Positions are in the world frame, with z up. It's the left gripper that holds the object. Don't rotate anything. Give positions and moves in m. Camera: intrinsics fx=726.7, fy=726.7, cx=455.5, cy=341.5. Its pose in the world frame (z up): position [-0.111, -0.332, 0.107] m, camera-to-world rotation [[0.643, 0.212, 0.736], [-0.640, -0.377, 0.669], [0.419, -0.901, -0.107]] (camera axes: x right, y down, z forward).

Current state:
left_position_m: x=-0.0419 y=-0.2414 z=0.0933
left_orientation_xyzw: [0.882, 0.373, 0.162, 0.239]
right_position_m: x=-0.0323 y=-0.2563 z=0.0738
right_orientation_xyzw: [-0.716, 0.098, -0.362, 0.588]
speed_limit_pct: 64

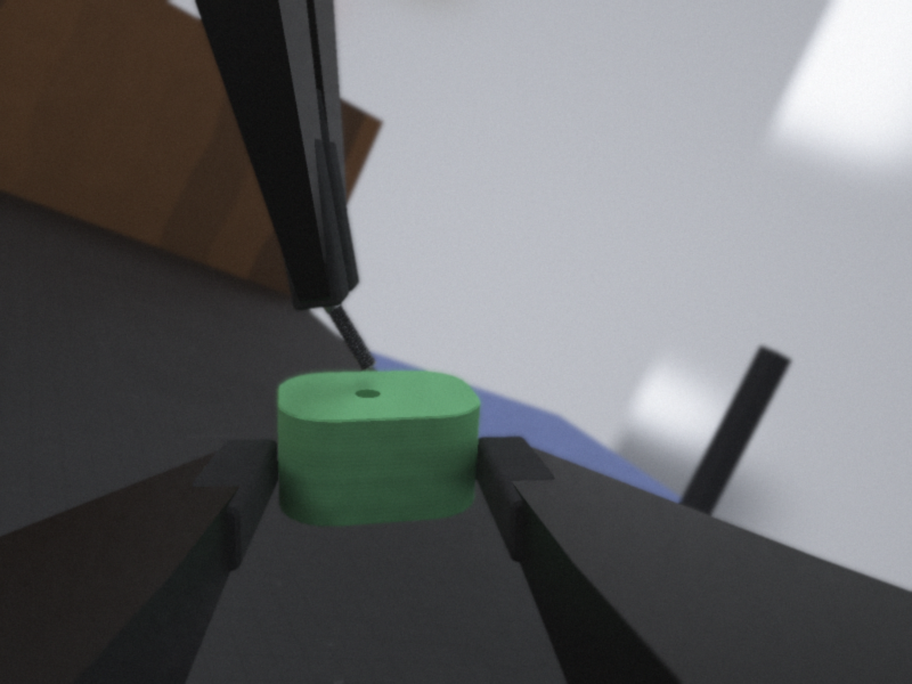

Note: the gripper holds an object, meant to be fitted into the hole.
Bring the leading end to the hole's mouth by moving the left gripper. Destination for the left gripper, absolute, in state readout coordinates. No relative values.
x=-0.0451 y=-0.2470 z=0.0907
